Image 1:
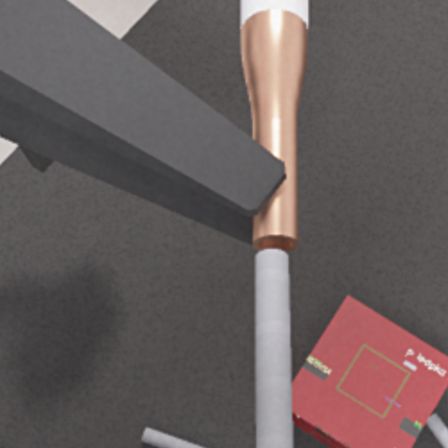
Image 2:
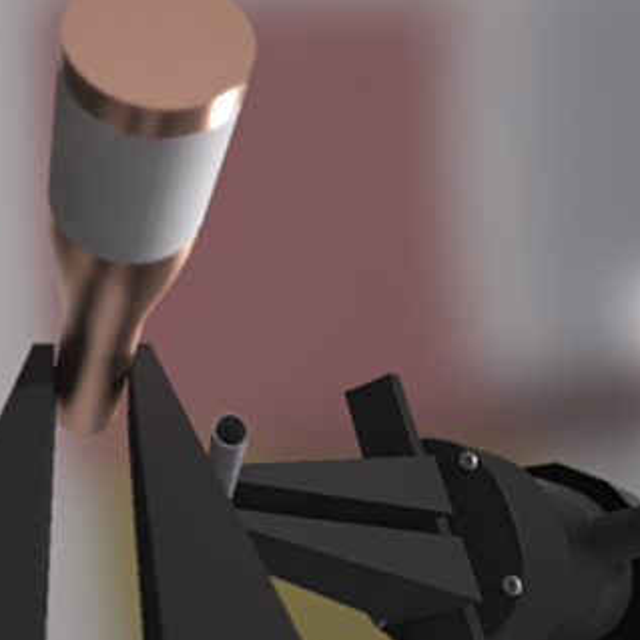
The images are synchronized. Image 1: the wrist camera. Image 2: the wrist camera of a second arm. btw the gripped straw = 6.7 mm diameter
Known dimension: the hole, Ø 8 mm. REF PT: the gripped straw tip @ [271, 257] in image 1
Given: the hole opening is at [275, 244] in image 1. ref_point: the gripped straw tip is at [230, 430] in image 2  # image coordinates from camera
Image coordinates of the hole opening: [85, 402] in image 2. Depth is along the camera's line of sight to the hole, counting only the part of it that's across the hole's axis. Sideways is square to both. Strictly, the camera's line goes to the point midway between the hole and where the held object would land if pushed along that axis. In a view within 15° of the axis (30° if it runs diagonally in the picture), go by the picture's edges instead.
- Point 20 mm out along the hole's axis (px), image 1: [276, 323]
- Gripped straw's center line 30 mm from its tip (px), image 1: [273, 396]
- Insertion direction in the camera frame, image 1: [0.00, -0.96, 0.29]
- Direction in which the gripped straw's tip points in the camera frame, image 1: [-0.01, -0.91, 0.42]
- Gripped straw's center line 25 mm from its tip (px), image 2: [221, 470]
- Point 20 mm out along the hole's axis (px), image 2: [76, 443]
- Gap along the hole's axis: 15.8 mm
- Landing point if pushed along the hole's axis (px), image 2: [250, 397]
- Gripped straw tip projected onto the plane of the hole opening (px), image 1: [271, 187]
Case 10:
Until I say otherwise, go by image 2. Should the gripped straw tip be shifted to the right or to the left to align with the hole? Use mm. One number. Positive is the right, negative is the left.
-25.3
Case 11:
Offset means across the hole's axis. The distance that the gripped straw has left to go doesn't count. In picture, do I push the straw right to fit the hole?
No
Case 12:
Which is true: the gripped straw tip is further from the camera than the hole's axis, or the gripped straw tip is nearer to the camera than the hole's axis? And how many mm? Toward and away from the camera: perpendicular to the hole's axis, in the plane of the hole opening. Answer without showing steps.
Further, 12.9 mm
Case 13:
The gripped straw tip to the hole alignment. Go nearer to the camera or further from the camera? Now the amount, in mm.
Nearer, 12.9 mm
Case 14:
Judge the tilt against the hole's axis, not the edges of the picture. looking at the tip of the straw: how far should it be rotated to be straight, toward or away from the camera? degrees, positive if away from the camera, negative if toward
+4°
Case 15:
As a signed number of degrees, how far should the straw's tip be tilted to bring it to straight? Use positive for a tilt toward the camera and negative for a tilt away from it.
-4°
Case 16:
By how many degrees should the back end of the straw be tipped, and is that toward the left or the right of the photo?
7°, toward the left.
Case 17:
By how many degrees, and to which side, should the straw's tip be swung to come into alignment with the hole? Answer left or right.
7 degrees, right
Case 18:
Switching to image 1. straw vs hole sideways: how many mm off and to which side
0.9 mm, left
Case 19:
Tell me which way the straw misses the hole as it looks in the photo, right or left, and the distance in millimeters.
Left, 0.9 millimeters
